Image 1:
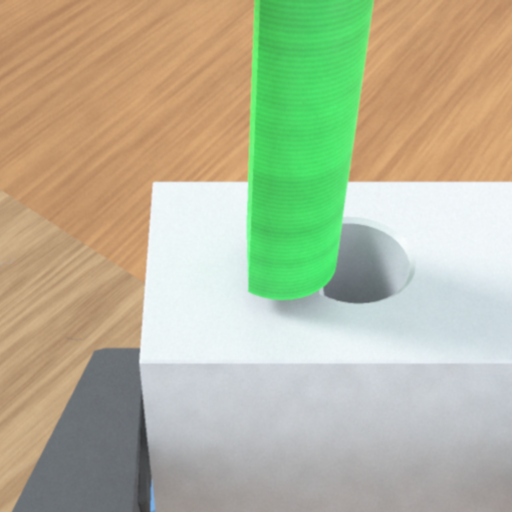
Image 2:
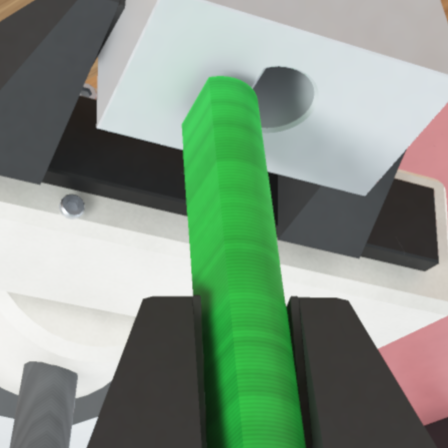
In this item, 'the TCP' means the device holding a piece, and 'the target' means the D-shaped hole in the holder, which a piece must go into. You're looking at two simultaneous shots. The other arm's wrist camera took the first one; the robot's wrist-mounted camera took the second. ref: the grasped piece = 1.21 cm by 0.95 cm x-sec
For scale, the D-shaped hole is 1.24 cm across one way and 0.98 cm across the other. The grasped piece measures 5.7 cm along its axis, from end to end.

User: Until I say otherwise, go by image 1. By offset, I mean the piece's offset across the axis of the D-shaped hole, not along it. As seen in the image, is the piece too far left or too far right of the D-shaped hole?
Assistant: Too far left
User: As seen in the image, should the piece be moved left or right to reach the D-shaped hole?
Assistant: Right
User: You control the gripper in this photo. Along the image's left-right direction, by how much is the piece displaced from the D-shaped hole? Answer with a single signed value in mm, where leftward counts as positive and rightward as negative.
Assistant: +7.9 mm
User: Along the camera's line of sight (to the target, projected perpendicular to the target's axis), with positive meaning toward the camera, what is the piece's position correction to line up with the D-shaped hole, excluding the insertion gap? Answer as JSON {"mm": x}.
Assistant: {"mm": -3.3}
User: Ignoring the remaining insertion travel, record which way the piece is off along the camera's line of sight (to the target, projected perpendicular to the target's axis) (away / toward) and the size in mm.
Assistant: Toward, 3.3 mm
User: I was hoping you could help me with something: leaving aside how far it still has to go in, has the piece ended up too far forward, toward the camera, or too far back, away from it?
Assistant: forward
